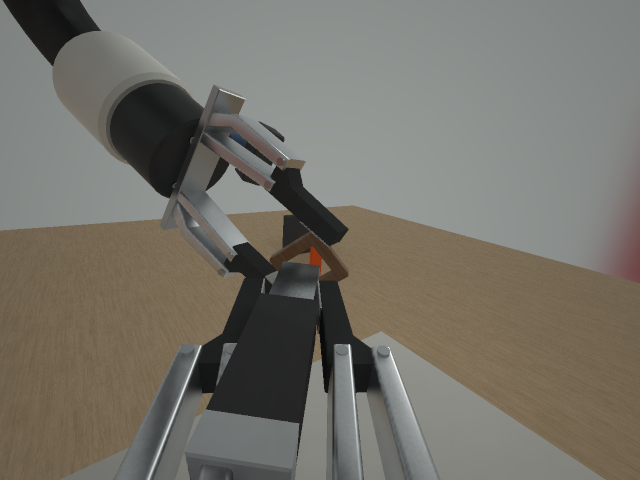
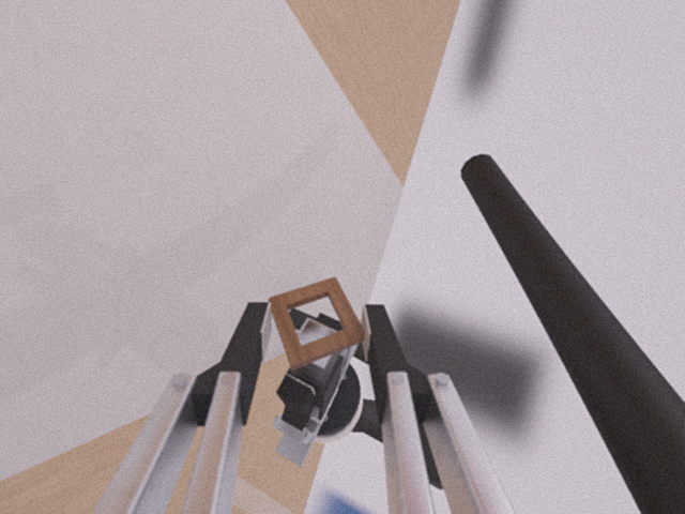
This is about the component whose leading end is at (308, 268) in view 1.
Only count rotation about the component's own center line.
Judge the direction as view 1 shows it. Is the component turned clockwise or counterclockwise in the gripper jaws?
Clockwise

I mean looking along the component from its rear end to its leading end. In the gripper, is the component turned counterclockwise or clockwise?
Counterclockwise

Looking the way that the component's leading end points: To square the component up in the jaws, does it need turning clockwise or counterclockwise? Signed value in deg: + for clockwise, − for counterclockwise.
23

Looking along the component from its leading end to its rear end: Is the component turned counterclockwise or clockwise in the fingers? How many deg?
Clockwise, 23°

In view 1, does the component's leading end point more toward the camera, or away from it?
Toward
